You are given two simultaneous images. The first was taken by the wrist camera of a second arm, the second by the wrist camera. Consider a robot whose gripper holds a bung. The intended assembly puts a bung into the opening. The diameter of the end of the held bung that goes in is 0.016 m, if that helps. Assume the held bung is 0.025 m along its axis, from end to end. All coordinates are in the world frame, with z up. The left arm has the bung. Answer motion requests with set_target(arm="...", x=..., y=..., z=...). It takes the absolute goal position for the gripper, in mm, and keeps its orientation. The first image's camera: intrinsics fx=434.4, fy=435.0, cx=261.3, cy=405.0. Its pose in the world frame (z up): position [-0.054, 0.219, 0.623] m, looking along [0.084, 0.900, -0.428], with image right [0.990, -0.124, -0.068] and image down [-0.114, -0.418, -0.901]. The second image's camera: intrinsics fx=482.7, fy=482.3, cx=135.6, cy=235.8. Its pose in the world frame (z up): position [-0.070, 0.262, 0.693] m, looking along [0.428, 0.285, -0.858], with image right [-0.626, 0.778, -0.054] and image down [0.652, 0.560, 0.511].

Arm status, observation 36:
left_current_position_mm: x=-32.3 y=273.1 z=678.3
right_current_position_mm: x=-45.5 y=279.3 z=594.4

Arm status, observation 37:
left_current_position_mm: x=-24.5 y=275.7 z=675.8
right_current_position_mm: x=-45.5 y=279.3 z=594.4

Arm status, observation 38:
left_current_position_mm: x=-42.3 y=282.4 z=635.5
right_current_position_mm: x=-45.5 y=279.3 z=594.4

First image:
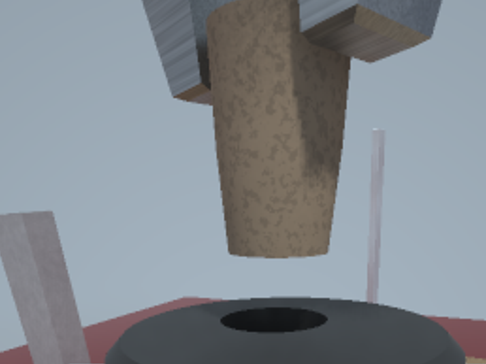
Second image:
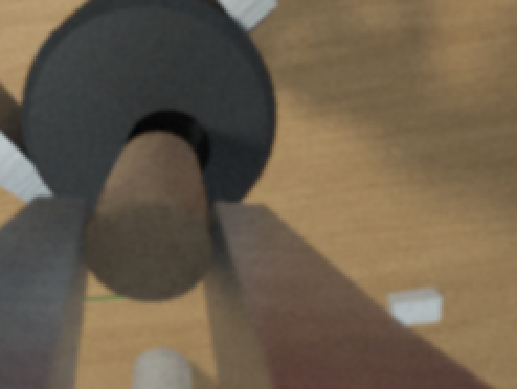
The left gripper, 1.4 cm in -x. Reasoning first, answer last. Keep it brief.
Now at x=-42.3 y=282.4 z=635.5
Move by x=-14.0 y=0.0 z=0.0
x: -42.3 - 14.0 = -56.3
y: 282.4 + 0.0 = 282.4
z: 635.5 + 0.0 = 635.5
Answer: set_target(arm="left", x=-56.3, y=282.4, z=635.5)
